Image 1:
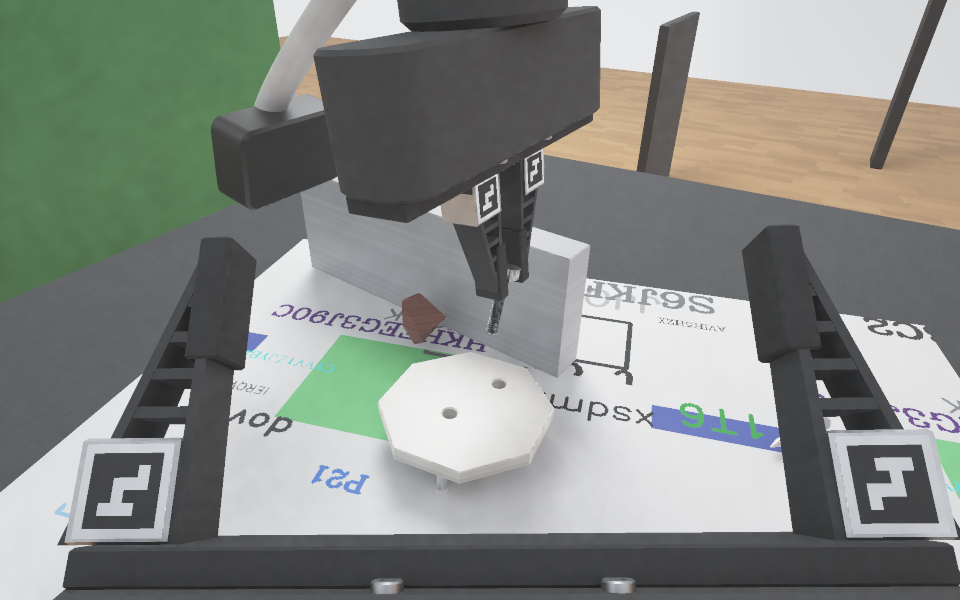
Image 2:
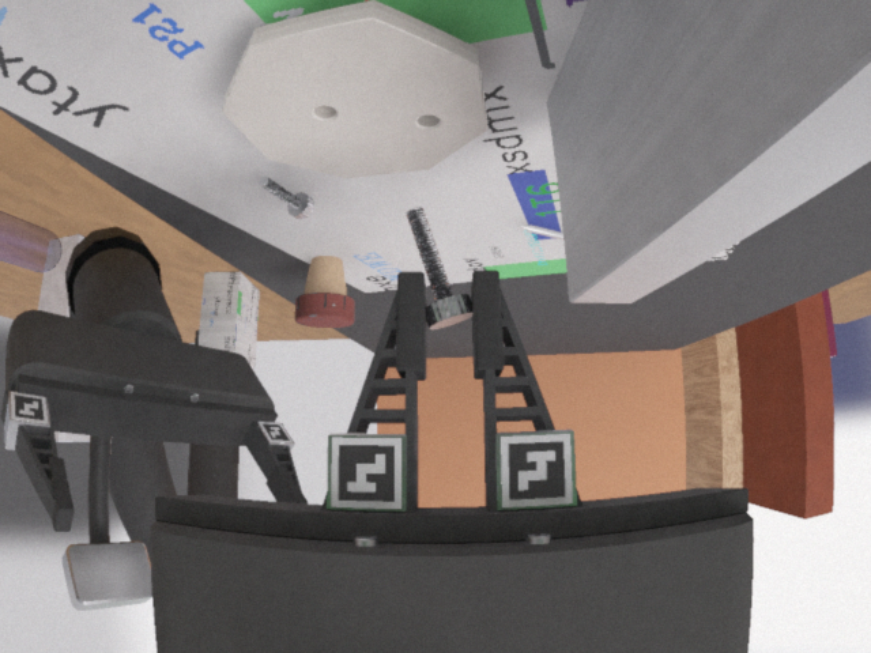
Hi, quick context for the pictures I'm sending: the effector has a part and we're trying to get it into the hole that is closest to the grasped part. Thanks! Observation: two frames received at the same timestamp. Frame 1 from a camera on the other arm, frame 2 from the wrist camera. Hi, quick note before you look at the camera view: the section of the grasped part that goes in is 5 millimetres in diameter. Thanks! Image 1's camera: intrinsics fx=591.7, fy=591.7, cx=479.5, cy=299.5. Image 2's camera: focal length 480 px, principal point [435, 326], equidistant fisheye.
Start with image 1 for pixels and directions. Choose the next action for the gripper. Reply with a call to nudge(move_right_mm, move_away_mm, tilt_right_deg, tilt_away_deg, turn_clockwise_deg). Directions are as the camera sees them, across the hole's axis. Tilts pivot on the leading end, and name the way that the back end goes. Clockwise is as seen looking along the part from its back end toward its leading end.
nudge(4.1, 1.8, -10, -14, 0)
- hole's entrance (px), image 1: [498, 383]
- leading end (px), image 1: [491, 332]
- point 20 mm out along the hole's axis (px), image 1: [500, 348]
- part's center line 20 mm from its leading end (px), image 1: [501, 288]
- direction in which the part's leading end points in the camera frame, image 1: [-0.20, 0.93, 0.30]
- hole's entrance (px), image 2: [428, 122]
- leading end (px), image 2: [414, 211]
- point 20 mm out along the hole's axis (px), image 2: [428, 182]
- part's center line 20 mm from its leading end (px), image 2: [439, 282]
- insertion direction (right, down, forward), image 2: [-0.01, -0.98, 0.19]
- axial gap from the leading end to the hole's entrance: 30 mm
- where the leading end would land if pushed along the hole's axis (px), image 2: [415, 117]
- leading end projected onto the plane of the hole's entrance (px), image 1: [489, 385]

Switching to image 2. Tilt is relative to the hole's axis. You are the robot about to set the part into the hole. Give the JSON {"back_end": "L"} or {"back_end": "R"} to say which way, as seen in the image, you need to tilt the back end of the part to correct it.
{"back_end": "L"}

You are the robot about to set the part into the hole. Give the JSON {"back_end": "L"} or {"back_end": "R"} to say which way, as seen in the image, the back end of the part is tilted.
{"back_end": "R"}
